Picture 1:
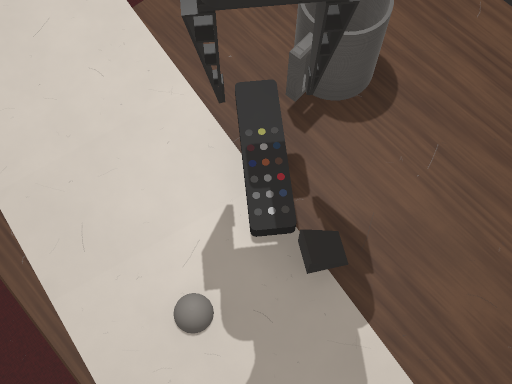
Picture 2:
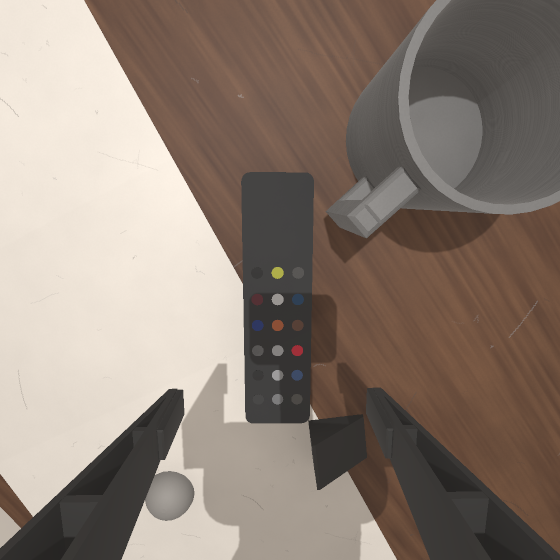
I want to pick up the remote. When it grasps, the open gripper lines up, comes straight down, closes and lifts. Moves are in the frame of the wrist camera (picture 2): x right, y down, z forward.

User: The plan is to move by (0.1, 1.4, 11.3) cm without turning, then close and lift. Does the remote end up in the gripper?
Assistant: Yes

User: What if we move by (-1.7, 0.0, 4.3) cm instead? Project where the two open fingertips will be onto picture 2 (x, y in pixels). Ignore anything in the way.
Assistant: (170, 372) and (308, 371)

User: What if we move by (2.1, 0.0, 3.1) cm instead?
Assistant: (251, 379) and (398, 378)

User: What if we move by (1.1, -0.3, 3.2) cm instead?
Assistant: (228, 370) and (375, 369)

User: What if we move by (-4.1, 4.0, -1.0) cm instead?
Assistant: (44, 539) and (242, 537)

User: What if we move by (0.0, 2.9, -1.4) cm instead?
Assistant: (172, 510) and (376, 508)

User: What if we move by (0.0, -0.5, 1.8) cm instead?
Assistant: (195, 375) and (355, 374)

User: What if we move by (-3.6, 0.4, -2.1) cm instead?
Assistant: (40, 437) and (256, 436)

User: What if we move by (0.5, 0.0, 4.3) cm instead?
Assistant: (217, 372) and (355, 371)
